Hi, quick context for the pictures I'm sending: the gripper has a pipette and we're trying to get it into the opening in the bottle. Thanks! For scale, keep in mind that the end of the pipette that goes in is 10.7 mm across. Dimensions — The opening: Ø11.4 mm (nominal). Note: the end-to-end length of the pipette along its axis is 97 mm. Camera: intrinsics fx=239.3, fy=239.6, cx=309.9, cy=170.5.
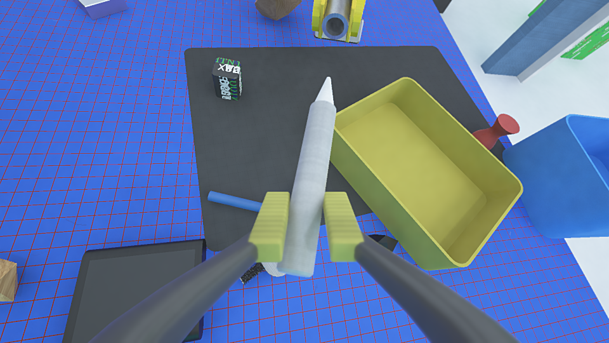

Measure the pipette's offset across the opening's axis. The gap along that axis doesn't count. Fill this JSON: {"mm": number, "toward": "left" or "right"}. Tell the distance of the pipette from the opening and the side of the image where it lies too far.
{"mm": 1.8, "toward": "right"}

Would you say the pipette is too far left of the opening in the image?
No

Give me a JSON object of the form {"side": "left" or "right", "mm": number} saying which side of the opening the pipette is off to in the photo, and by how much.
{"side": "right", "mm": 1.8}

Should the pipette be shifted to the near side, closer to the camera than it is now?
Yes

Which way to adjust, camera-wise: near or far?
Near.
